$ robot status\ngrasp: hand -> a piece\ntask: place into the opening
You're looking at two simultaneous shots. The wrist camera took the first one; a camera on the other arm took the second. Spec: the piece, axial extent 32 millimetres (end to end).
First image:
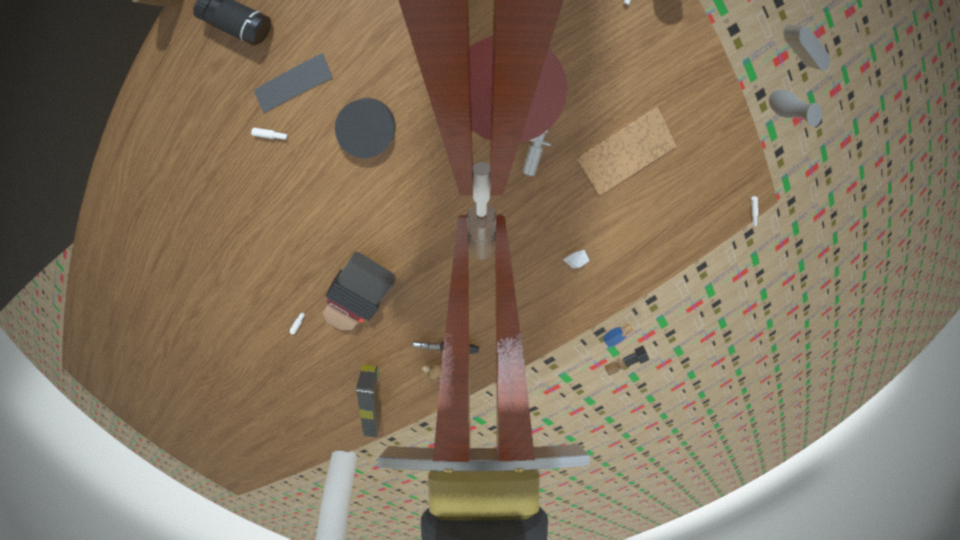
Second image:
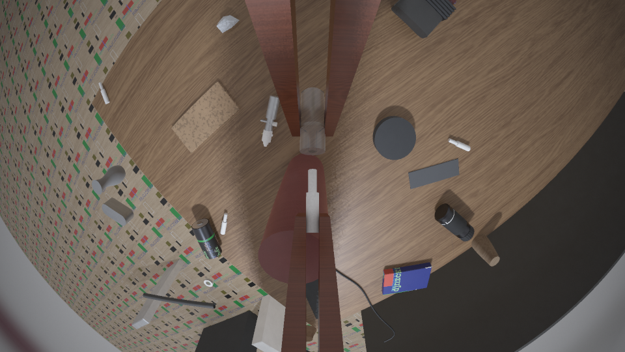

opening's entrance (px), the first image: (481, 215)
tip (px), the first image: (481, 212)
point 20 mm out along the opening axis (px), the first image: (481, 192)
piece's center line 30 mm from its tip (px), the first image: (481, 172)
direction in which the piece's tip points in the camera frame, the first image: [0.00, 0.38, 0.93]
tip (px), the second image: (312, 169)
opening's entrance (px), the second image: (312, 151)
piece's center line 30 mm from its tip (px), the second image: (312, 227)
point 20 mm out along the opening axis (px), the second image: (312, 187)
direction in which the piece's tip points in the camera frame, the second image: [0.00, -0.98, 0.21]
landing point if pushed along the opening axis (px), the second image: (312, 148)
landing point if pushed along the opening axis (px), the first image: (481, 225)

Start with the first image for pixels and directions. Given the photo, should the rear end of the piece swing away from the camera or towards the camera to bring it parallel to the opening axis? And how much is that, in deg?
0°

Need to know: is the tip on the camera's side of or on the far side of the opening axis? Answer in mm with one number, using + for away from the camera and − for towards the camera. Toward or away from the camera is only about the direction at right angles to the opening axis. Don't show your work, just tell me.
-5.3

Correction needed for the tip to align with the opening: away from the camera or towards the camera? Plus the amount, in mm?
away, 5.3 mm
